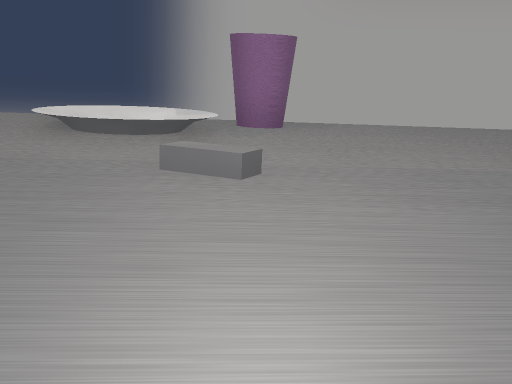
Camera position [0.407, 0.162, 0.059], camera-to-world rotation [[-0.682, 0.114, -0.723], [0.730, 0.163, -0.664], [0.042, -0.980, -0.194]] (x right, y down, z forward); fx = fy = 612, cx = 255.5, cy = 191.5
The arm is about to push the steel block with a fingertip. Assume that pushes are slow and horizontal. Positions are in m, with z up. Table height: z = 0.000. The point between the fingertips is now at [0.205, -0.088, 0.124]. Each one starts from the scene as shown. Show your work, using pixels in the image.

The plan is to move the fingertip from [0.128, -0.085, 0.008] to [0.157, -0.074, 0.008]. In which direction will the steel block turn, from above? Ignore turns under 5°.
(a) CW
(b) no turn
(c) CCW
Center of mass: [210, 159]
Path: [268, 156] to [248, 162]
Looking along the push, its line passes 0.025 m left of the center of mass.
Pushing on the left turns it clockwise.
Answer: a

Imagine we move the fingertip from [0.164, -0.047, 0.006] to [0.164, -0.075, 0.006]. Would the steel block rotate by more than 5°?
Center of mass: [210, 159]
Path: [276, 174] to [238, 167]
The line of the push goes through the center of mass.
That leaves almost no lever to turn it.
Answer: No

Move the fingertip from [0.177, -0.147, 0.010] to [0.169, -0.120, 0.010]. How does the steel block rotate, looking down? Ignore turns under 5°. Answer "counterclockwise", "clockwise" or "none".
Center of mass: [210, 159]
Path: [141, 146] to [180, 151]
Looking along the push, its line passes 0.002 m left of the center of mass.
That leaves almost no lever to turn it.
Answer: none
